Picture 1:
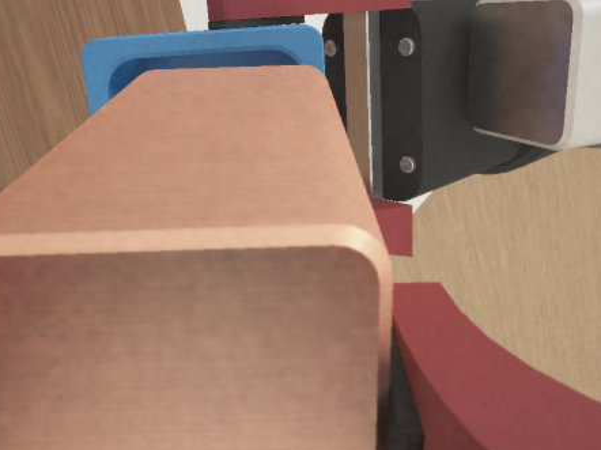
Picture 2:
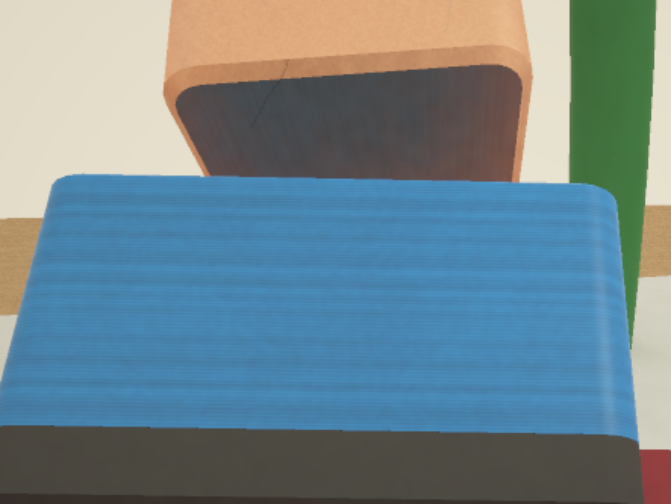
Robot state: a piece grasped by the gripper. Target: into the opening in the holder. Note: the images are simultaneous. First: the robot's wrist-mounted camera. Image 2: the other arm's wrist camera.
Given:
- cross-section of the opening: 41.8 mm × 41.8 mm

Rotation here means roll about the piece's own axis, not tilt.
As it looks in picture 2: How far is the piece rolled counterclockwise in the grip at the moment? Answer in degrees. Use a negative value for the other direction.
-2
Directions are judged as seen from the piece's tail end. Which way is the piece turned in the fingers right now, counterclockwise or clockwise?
counterclockwise
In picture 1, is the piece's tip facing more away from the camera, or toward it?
away
